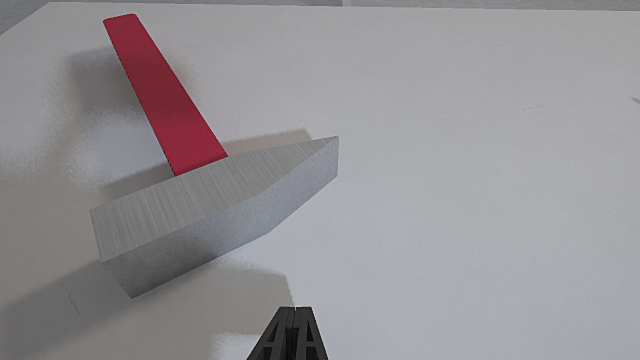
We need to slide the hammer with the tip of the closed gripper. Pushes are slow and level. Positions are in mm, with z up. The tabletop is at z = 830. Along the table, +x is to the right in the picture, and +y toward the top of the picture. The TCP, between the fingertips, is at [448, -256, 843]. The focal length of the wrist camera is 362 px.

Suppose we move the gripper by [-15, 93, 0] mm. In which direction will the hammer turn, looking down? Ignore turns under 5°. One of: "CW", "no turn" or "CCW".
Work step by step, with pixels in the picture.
The push goes from [295, 327] to [277, 164].
In the picture, it goes mostly up.
The center of mass is at [206, 191].
The push's line passes right of the center of mass.
Pushing up, right of the center of mass, turns it counterclockwise.
Answer: CCW

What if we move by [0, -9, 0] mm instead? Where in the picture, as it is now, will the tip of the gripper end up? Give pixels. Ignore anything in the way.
[294, 351]
